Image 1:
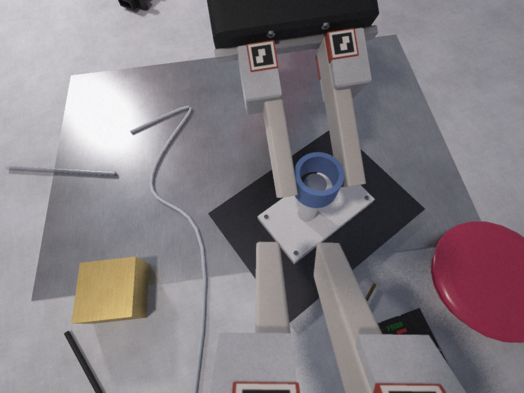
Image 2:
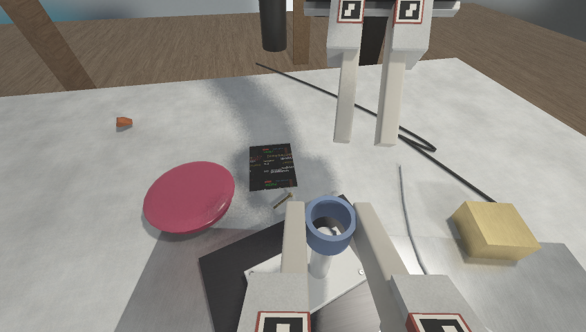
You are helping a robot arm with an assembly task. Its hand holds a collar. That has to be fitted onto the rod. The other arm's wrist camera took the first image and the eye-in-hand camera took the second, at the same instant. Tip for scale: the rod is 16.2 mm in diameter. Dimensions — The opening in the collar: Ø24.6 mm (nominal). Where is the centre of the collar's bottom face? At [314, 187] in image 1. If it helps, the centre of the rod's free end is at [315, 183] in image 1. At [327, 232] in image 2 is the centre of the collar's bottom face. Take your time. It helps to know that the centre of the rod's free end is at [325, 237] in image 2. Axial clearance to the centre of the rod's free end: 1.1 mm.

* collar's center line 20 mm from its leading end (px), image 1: [319, 173]
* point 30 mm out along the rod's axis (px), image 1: [321, 162]
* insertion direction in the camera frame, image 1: [0.04, 0.40, 0.91]
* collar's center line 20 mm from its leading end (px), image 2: [330, 217]
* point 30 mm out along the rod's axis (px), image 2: [330, 213]
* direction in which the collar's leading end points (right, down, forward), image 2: [-0.01, 0.68, 0.73]
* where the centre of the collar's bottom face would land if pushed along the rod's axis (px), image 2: [327, 233]
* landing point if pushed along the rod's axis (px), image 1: [314, 188]
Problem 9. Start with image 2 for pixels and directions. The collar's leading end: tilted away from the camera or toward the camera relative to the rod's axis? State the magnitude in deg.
away, 0.1°
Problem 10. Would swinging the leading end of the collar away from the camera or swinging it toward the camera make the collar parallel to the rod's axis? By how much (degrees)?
toward, 0.1°
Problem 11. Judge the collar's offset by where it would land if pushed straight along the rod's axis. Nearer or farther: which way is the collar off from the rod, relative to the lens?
Farther
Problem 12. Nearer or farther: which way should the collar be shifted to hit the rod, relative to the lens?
Nearer
